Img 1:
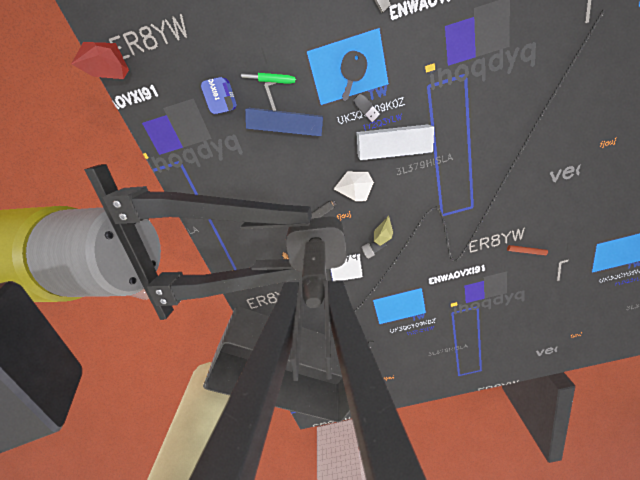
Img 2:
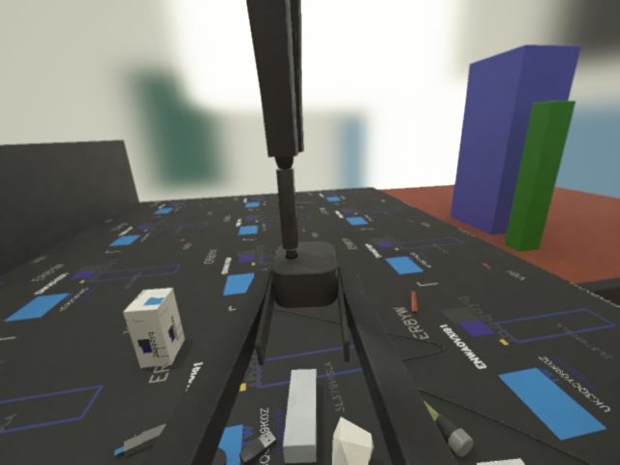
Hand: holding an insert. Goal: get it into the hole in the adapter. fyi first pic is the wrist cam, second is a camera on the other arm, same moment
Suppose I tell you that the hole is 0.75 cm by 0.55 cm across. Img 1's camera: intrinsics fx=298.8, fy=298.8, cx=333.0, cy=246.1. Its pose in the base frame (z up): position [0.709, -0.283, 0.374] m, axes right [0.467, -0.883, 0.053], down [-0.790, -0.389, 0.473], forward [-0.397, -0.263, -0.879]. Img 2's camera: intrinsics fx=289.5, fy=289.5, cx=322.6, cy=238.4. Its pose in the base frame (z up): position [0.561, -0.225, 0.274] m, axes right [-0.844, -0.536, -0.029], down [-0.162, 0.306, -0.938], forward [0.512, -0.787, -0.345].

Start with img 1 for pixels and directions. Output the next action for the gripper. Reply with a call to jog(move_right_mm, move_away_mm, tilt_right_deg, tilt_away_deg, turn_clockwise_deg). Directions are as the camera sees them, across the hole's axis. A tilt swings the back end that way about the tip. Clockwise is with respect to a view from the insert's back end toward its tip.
jog(0.0, 0.0, 0, 0, 0)
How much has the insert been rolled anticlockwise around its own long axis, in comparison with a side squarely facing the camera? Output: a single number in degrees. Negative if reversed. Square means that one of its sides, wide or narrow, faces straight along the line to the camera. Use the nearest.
9
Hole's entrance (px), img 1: (315, 241)
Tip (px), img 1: (315, 241)
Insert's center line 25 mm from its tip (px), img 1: (314, 265)
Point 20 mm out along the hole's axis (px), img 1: (314, 259)
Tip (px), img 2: (291, 254)
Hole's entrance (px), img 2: (291, 255)
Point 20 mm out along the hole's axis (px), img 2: (288, 212)
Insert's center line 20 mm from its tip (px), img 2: (288, 211)
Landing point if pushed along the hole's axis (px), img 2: (291, 255)
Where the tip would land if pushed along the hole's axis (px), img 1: (315, 241)
